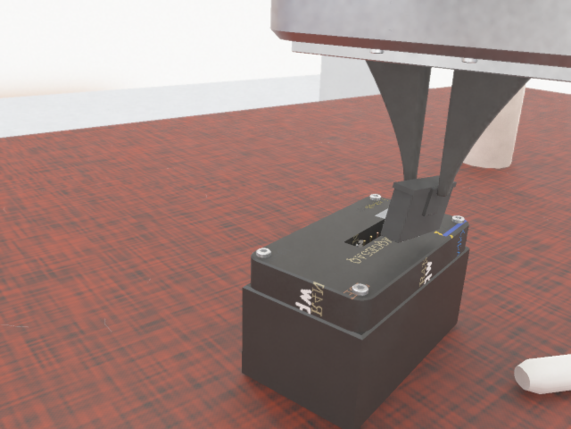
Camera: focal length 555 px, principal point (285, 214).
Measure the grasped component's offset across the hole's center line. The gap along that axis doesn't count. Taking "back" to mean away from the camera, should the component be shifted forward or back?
back
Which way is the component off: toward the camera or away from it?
Toward the camera, 16.9 mm.
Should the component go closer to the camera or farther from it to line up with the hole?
Farther
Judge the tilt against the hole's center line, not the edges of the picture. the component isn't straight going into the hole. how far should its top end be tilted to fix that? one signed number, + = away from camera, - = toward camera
-5°
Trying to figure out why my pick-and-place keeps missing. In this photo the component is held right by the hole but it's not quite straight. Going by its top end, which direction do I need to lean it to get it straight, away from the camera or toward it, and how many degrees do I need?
Toward the camera, 5°
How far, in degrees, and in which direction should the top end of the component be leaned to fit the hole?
10° to the left
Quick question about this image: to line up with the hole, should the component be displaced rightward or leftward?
It should be displaced leftward.
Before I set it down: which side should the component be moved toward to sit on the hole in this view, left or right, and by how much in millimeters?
Left, 15.5 millimeters
